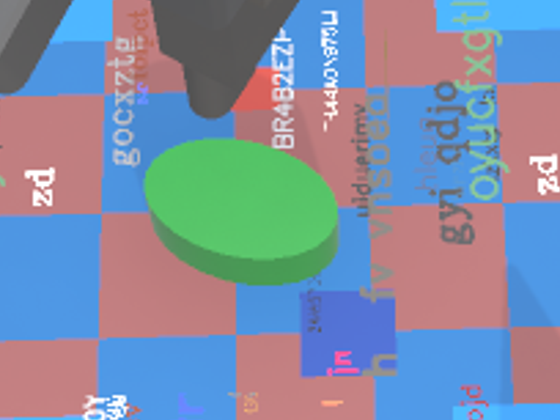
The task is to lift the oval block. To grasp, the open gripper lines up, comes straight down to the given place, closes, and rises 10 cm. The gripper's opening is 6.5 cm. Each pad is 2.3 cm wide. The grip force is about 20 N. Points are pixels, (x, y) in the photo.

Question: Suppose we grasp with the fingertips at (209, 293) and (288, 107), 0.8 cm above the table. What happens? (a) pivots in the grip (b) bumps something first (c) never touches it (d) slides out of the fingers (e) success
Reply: e
